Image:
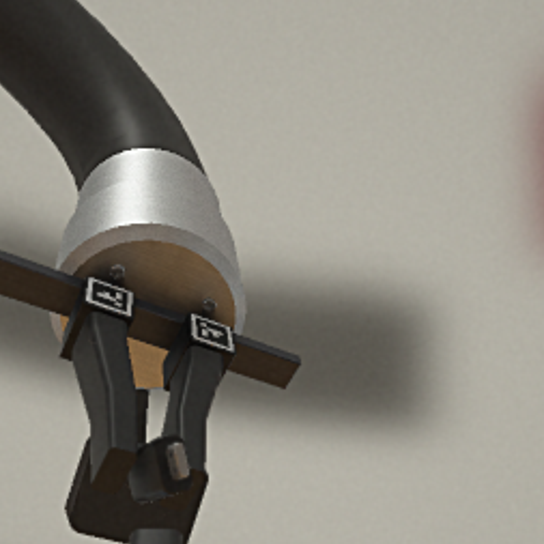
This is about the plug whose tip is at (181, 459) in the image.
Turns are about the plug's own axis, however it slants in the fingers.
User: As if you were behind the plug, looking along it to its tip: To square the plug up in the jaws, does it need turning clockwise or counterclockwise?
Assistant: Counterclockwise
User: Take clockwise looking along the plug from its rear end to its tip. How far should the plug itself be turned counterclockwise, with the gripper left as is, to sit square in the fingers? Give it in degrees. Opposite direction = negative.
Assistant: +27
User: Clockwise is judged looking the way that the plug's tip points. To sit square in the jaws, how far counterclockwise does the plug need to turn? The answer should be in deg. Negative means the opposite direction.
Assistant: +27
